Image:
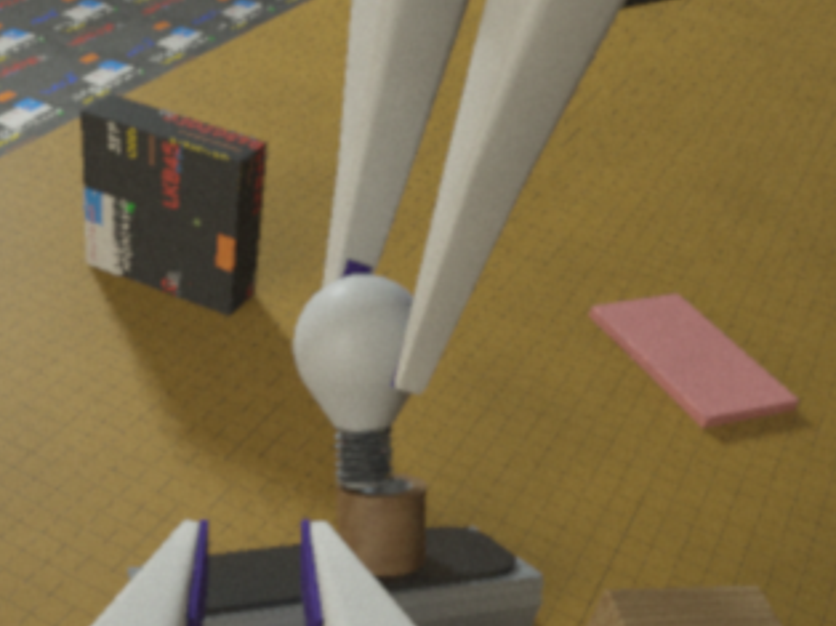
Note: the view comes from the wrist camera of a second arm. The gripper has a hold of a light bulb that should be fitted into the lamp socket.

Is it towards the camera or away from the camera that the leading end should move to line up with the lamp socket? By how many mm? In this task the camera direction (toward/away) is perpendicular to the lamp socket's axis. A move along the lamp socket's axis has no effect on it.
Unclear from this view: somewhere between 8.0 mm towards and 4.0 mm away. A closer look or another angle would help.

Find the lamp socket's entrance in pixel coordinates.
(381, 485)

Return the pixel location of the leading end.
(365, 481)

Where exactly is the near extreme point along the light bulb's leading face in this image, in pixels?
(365, 487)

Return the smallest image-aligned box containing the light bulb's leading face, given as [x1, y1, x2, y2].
[338, 475, 392, 487]

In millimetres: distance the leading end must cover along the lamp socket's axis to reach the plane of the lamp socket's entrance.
1.6 mm

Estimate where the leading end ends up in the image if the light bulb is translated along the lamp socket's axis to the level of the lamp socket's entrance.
(365, 486)

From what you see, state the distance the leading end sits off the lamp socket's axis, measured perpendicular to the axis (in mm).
5.0 mm
